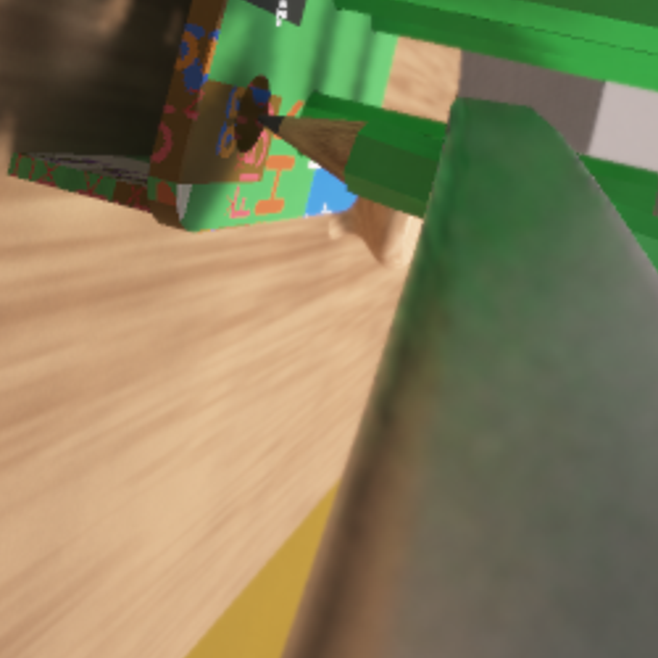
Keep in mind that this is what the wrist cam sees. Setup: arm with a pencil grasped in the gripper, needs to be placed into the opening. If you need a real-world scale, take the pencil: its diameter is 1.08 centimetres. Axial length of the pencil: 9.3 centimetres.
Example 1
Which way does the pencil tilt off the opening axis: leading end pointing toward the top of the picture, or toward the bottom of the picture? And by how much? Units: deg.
Up, 5.9°
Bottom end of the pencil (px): (259, 117)
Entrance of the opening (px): (253, 113)
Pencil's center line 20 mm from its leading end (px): (388, 164)
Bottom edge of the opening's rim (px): (242, 153)
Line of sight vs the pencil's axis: 67.6°
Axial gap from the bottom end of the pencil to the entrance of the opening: 0.001 m
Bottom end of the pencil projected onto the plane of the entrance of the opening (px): (249, 115)
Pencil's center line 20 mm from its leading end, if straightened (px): (393, 150)
